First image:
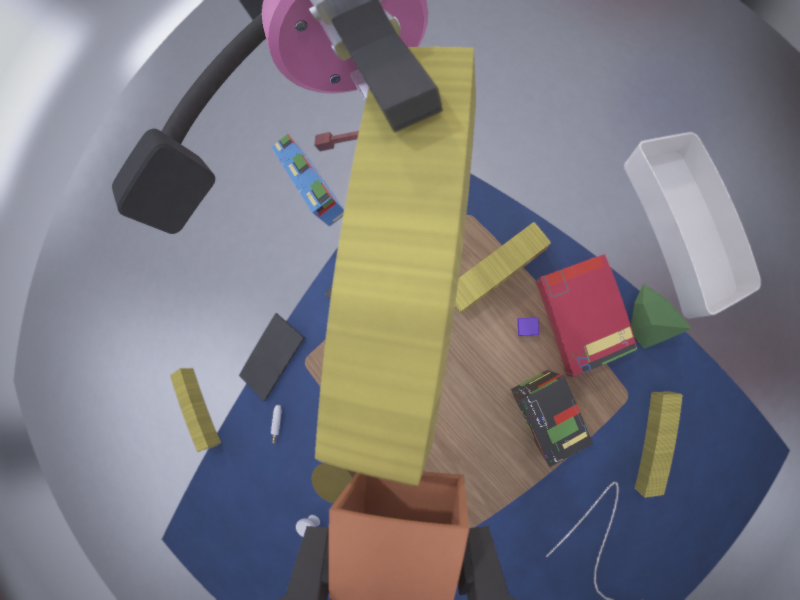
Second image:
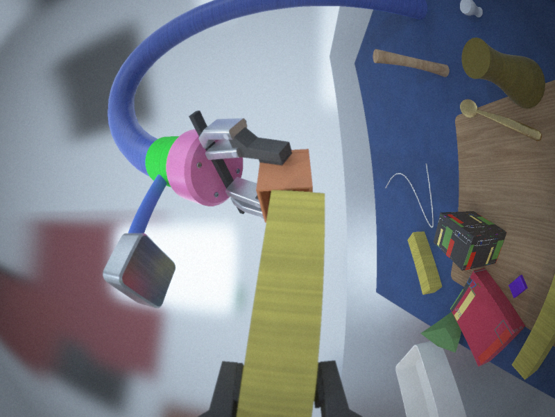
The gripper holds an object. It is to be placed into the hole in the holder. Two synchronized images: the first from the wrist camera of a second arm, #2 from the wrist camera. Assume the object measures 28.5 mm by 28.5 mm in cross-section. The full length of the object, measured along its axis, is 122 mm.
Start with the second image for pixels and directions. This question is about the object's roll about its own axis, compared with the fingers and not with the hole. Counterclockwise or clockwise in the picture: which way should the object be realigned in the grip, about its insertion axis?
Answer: clockwise

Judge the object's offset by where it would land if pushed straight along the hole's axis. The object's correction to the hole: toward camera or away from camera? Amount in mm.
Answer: Away from camera, 10.3 mm.

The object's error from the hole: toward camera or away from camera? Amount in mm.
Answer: Toward camera, 10.3 mm.

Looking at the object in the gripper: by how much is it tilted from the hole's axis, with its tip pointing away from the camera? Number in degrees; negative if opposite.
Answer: -4.3

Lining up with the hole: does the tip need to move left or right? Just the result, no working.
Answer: Left

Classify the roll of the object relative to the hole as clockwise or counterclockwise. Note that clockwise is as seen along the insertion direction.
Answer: Clockwise

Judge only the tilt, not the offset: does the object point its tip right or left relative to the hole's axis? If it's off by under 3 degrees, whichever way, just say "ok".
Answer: Right

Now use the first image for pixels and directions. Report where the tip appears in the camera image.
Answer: (379, 455)

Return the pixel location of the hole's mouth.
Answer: (406, 492)

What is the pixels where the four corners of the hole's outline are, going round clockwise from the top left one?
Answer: (367, 466), (458, 476), (460, 524), (339, 507)

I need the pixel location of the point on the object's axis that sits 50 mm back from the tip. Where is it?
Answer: (402, 288)

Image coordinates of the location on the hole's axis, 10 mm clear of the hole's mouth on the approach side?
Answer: (409, 460)

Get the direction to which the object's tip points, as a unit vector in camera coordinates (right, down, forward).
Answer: [-0.14, 0.99, 0.01]

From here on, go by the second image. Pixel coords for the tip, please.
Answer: (297, 205)

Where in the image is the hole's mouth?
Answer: (286, 206)

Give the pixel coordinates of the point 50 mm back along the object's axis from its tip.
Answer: (290, 290)

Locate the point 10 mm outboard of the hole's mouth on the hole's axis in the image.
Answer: (286, 219)

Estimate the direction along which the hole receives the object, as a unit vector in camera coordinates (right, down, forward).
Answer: [0.03, -0.78, 0.62]

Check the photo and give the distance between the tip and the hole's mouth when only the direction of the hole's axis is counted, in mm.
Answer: 7.5 mm

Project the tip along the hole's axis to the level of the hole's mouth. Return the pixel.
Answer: (297, 195)

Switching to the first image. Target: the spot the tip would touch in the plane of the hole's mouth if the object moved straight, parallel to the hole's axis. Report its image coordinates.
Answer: (377, 477)

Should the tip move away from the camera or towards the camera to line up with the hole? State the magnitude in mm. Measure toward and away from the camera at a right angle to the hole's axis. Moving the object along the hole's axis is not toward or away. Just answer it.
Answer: Towards, 8.7 mm

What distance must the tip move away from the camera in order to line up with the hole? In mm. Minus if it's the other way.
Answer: -8.7
